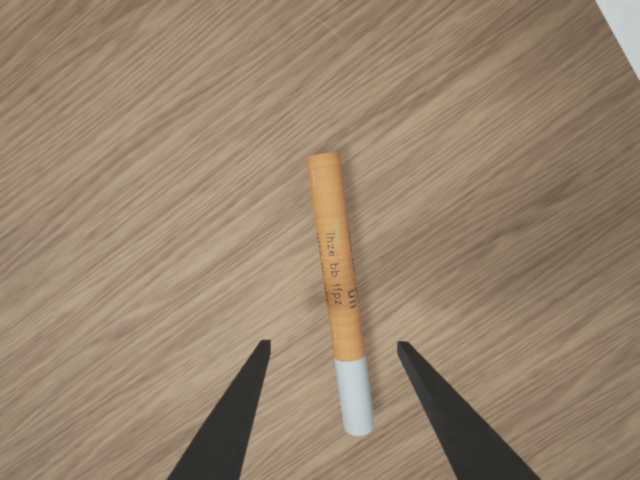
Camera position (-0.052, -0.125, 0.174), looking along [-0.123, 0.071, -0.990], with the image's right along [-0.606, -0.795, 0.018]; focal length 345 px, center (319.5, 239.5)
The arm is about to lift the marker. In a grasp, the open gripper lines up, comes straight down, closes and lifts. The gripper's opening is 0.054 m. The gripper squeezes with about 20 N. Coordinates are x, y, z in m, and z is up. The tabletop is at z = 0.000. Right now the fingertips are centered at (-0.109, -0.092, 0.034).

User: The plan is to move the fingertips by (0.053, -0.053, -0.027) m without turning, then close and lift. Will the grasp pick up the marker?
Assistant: Yes.
